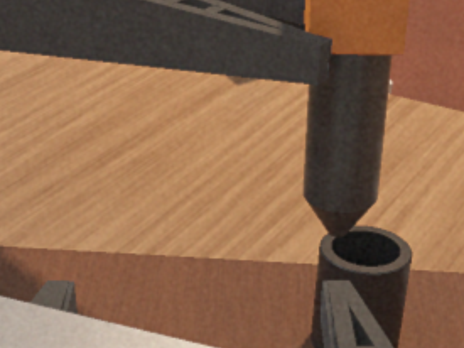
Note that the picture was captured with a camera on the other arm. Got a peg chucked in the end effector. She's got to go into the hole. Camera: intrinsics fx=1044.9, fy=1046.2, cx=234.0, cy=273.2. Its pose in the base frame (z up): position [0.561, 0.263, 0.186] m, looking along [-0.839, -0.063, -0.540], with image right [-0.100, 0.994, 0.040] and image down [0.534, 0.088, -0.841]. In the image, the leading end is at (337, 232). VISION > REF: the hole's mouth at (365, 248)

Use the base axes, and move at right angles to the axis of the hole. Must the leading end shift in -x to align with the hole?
Yes
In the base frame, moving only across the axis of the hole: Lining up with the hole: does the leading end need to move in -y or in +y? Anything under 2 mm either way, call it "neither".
+y
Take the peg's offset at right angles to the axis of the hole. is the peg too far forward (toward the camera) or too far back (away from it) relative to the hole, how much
too far forward, 15.7 mm
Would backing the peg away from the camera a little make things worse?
No
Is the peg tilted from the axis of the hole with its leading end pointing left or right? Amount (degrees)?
1° right
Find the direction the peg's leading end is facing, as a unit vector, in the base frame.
[-0.01, 0.03, -1.00]
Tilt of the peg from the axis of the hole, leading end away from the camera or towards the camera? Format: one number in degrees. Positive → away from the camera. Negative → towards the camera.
+1
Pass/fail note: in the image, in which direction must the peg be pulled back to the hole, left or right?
Right
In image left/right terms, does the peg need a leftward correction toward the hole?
No
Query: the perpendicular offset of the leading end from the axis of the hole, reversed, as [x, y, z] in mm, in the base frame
[-15.2, 9.1, 0.0]
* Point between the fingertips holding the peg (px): (359, 42)
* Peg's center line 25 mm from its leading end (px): (343, 148)
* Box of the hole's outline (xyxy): [331, 230, 400, 266]
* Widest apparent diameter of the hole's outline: 70 px
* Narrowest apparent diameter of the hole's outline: 35 px
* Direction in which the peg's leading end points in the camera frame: [-0.01, 0.84, 0.55]
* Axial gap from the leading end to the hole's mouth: 13.1 mm
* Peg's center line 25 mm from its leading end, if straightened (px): (346, 147)
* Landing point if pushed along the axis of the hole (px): (332, 273)
